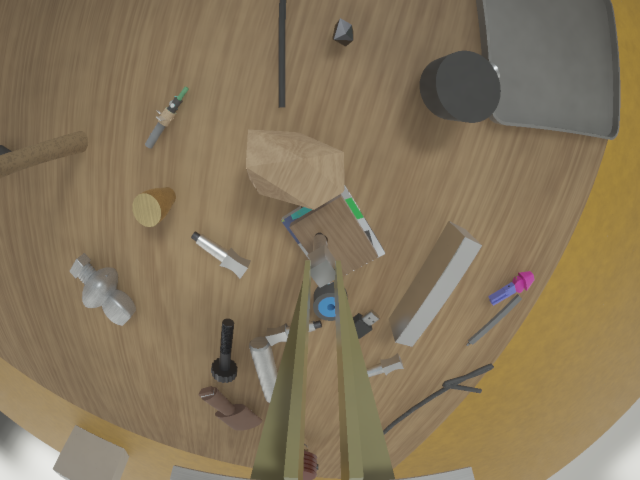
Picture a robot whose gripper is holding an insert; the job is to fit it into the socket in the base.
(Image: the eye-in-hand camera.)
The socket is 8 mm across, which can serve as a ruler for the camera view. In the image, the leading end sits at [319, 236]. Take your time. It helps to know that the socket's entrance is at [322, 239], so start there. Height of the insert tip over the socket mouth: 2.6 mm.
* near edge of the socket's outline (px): [322, 235]
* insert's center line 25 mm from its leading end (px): [320, 251]
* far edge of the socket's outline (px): [322, 244]
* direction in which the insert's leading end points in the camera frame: [-0.05, -0.42, 0.91]
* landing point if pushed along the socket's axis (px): [319, 235]
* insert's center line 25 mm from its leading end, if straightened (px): [319, 252]
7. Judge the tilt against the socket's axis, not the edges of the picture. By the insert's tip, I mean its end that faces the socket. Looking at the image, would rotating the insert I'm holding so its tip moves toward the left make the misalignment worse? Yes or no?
Yes
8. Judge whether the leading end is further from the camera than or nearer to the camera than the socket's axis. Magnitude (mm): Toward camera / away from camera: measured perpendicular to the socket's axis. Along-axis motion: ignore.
nearer, 4 mm
